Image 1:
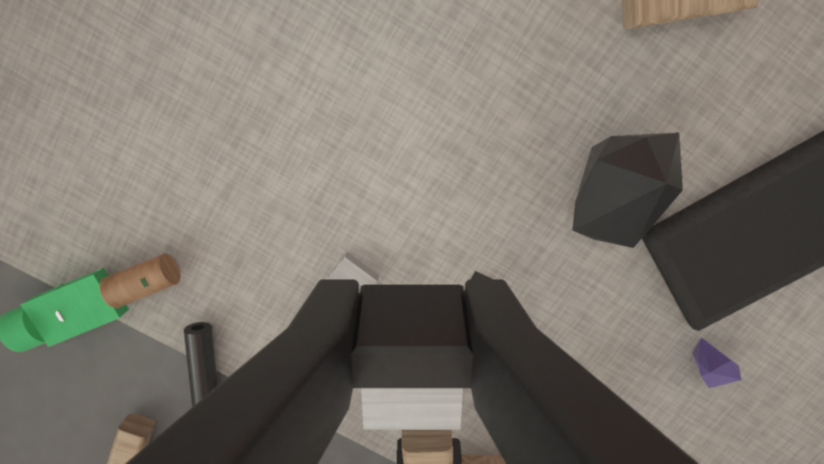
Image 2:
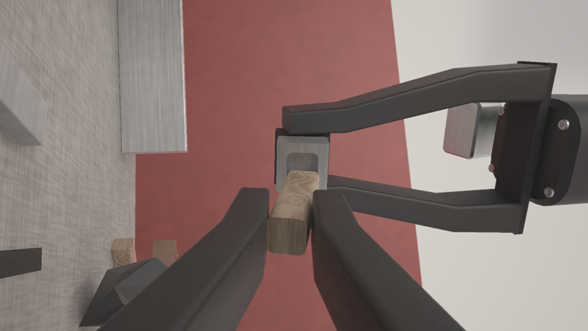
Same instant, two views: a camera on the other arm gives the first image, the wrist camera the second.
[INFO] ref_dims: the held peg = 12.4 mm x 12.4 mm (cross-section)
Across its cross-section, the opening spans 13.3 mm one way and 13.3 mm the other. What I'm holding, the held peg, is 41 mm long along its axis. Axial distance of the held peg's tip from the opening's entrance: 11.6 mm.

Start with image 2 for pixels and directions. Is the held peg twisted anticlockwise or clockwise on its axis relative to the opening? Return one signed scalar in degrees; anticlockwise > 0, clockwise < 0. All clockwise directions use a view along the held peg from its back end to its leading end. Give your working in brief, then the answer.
Across its leading end, its midline runs from [287, 184] to [318, 186]
Matched to the opening, that would run from [287, 184] to [318, 186]
So it's rolled about 0°
Answer: 0
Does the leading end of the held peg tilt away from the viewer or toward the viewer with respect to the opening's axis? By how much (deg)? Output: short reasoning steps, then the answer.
Leading end at [303, 185]
30 mm back along its center line: [291, 219]
If it were straight, that would be at [304, 216]
The difference has a component of 3.6 px away from the viewer
At about 2.84 px/mm, that's 3.6 / 2.84 = 1.3 mm
Its back end leans asin(1.3 / 30) = 2° that way, so its leading end points toward the viewer
Answer: 2° toward
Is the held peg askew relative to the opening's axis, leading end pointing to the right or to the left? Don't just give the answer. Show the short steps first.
Leading end at [303, 185]
30 mm back along its center line: [291, 219]
If it were straight, that would be at [304, 216]
The difference has a component of 13.2 px to the left
At about 3.07 px/mm, that's 13.2 / 3.07 = 4.3 mm
Its back end leans asin(4.3 / 30) = 8° that way, so its leading end points to the right
Answer: right
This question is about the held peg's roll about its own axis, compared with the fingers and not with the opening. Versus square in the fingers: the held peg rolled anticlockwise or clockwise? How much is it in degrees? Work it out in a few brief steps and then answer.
Across its leading end, its midline runs from [287, 184] to [318, 186]
Square in the fingers, that would run from [287, 184] to [318, 186]
So it's rolled about 0°
Answer: 0°
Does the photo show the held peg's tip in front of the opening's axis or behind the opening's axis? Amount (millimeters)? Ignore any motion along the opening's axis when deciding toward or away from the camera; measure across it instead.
3.7 mm behind
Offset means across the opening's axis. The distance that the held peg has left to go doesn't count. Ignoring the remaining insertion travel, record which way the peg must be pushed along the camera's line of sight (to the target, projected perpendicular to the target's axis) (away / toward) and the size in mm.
Toward, 3.7 mm
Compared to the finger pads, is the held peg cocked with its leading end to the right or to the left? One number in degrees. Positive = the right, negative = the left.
8
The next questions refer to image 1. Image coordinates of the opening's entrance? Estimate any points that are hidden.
[412, 394]
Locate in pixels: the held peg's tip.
[426, 429]
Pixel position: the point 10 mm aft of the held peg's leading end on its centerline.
[428, 452]
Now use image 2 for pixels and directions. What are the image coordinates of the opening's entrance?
[302, 168]
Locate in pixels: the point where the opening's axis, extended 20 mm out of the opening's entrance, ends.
[303, 183]
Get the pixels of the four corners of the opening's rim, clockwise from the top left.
[286, 152], [318, 153], [317, 183], [286, 182]
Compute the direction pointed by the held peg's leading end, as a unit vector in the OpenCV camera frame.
[0.14, -0.33, 0.93]
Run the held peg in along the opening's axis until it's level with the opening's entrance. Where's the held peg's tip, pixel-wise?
[302, 176]
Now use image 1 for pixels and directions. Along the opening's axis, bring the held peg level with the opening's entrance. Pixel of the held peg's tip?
[427, 395]
